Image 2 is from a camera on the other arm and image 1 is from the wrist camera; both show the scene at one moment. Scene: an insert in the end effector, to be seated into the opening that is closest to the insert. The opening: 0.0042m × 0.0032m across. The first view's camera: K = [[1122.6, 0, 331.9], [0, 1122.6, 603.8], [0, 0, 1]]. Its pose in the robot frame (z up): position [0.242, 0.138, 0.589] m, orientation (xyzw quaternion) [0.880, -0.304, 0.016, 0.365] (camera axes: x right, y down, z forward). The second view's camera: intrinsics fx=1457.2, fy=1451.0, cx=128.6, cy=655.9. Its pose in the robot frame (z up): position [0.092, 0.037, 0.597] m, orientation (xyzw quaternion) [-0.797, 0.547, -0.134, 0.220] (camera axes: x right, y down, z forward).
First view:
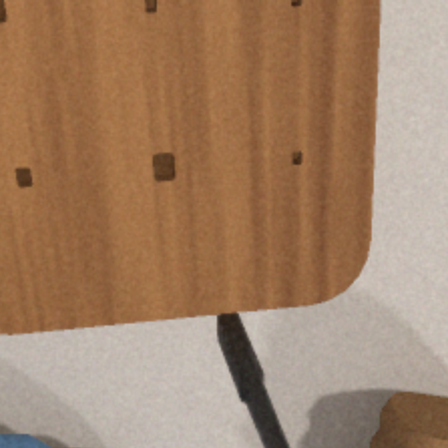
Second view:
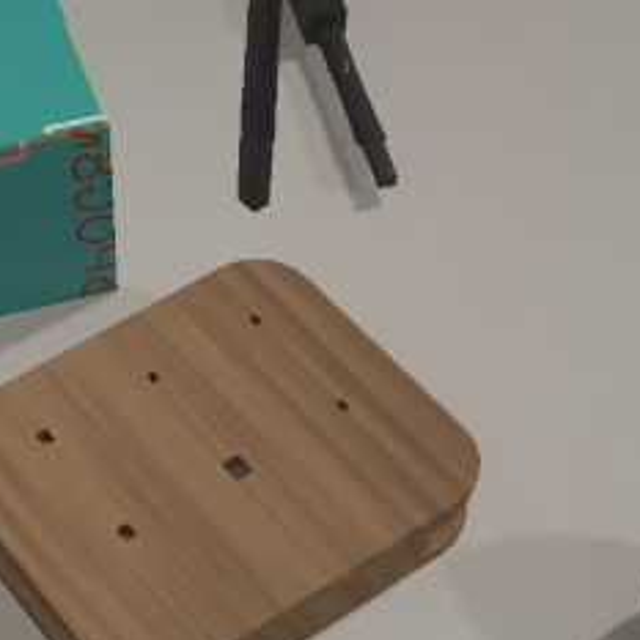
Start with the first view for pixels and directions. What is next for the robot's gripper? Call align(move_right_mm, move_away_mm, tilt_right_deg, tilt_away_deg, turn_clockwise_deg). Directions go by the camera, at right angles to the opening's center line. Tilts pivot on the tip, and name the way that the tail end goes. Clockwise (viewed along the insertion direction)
align(0.0, 0.0, 0, 0, 0)
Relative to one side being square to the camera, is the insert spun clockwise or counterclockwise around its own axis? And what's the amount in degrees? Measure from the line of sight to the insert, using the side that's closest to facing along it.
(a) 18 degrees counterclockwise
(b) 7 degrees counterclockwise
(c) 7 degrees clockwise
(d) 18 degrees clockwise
d
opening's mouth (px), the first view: [163, 167]
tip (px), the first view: [228, 327]
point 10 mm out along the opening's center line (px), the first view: [173, 191]
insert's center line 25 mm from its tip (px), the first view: [273, 438]
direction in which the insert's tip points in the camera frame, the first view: [-0.25, -0.63, 0.73]
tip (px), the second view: [253, 201]
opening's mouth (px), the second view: [236, 467]
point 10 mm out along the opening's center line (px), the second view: [239, 426]
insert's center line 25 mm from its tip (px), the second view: [263, 23]
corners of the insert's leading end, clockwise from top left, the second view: [235, 197], [252, 188], [270, 204], [253, 214]
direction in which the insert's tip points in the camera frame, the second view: [0.03, 0.50, 0.87]
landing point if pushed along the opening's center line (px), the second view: [236, 467]
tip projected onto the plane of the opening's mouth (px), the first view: [163, 167]
